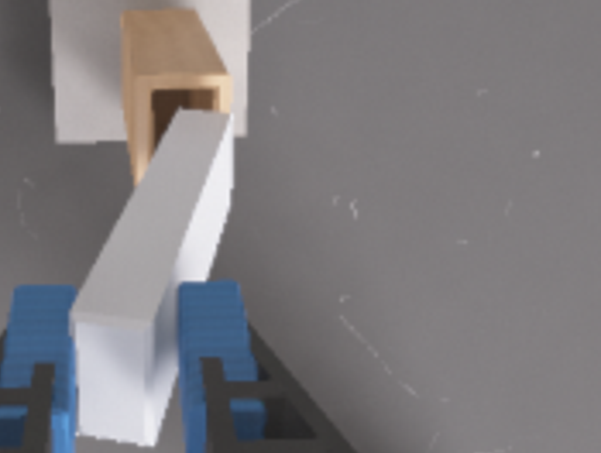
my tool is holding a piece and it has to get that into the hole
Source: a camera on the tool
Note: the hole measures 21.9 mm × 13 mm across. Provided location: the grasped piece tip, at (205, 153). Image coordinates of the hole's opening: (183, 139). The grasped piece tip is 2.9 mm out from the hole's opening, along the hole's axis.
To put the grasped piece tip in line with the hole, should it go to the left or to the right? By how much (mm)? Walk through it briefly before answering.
Tip at (205, 153), hole at (183, 139)
Gap along the axis ≈ 2.9 mm
Pushed straight in, it lands at (203, 148)
Its miss has a component of 16.8 px to the right
Scale that way ≈ 4.74 px/mm
Offset = 16.8 / 4.74 = 3.5 mm
Final answer: Left, 3.5 mm

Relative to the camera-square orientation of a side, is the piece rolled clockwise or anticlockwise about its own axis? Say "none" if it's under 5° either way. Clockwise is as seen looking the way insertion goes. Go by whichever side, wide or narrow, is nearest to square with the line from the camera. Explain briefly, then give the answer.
Across its tip, its midline runs from (184, 151) to (227, 155)
Square to the camera, that would run from (185, 145) to (226, 162)
So it's rolled about 19° anticlockwise
Final answer: Anticlockwise

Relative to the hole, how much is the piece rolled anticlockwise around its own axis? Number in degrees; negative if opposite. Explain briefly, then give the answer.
Across its tip, its midline runs from (184, 151) to (227, 155)
Matched to the hole, that would run from (184, 151) to (227, 155)
So it's rolled about 0°
Final answer: 0

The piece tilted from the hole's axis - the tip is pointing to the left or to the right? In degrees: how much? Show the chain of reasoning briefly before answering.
Tip at (205, 153)
50 mm back along its center line: (151, 285)
If it were straight, that would be at (252, 286)
The difference has a component of 96.0 px to the left
At about 6.38 px/mm, that's 96.0 / 6.38 = 15.0 mm
Its rear end leans asin(15.0 / 50) = 17° that way, so its tip points to the right
Final answer: Right, 17°

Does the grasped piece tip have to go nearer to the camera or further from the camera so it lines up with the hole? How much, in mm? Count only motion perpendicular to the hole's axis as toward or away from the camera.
Nearer, 3.4 mm

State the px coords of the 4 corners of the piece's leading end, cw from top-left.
(184, 111), (228, 115), (226, 194), (184, 190)

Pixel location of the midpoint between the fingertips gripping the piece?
(127, 319)

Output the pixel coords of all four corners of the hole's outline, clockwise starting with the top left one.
(152, 91), (214, 89), (213, 184), (152, 187)

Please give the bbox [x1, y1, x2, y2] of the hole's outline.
[152, 89, 214, 187]

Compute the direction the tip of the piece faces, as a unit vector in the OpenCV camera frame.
[0.23, -0.33, 0.91]

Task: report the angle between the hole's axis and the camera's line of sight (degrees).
25°

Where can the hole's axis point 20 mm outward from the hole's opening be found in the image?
(196, 181)

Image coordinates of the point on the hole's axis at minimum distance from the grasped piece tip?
(185, 144)

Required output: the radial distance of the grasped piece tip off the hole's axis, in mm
4.9 mm
